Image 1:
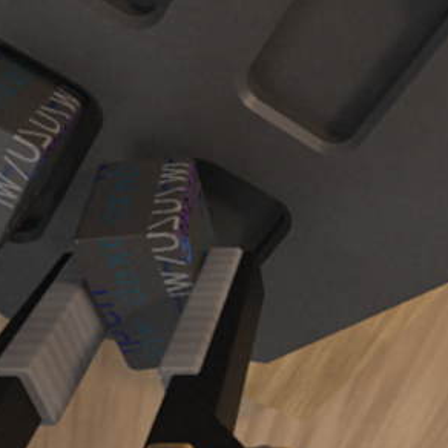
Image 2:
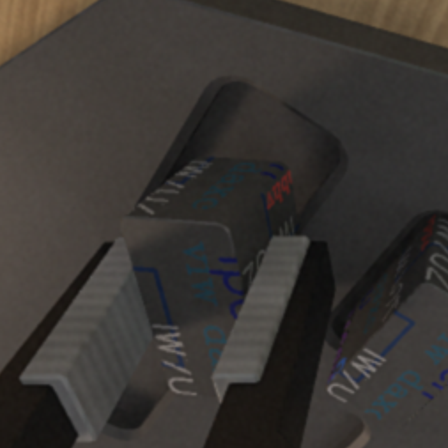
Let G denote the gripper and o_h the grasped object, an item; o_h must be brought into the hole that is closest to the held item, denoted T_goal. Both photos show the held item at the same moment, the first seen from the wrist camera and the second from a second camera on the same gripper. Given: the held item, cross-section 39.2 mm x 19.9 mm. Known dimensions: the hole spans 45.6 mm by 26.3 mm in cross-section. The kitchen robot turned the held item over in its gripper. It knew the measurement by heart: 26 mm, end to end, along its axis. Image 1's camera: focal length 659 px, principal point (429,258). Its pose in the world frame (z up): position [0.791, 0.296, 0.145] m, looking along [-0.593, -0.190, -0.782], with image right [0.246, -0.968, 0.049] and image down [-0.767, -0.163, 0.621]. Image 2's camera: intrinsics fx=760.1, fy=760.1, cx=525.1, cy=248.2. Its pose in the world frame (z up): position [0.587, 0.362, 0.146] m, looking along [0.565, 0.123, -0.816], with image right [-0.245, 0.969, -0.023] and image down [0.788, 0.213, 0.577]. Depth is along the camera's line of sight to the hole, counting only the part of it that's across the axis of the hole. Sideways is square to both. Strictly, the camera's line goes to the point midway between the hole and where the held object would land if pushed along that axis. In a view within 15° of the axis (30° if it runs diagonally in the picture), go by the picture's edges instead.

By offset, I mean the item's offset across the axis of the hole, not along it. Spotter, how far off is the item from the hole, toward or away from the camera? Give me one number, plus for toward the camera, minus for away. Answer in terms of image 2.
-5.7 mm
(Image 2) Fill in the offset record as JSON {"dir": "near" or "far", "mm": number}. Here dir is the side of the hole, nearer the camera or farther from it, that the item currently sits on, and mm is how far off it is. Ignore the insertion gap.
{"dir": "far", "mm": 5.7}
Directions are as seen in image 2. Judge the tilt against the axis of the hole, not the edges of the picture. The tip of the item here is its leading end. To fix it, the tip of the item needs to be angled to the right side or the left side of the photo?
It needs to be angled to the left side.
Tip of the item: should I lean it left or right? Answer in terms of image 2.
Left.
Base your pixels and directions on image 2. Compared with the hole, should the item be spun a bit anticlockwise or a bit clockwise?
clockwise
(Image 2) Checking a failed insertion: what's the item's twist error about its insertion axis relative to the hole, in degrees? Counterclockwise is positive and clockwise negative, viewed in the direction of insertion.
39°
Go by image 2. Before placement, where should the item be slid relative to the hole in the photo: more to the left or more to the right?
It should be slid more to the left.
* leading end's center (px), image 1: (168,228)
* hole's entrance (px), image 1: (197,249)
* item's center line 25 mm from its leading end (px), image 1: (152,305)
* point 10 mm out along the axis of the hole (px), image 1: (188,275)
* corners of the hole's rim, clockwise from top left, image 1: (190,157), (292,215), (203,325), (109,282)
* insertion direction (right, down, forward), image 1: [-0.05, -0.62, 0.78]
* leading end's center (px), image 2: (257,244)
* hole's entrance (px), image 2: (235,193)
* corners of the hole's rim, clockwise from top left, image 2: (226,74), (347,154), (243,292), (132,230)
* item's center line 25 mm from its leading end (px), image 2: (198,313)
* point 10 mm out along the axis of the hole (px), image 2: (218,220)
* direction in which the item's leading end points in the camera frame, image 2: [0.13, -0.51, 0.85]
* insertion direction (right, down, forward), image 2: [0.02, -0.58, 0.82]
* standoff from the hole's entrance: 4.2 mm
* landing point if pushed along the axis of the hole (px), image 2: (263,233)
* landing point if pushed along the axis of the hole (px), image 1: (172,218)
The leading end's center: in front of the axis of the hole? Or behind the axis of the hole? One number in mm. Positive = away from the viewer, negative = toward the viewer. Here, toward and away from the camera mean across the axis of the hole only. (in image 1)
-6.6
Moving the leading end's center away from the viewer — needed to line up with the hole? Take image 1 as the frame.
yes
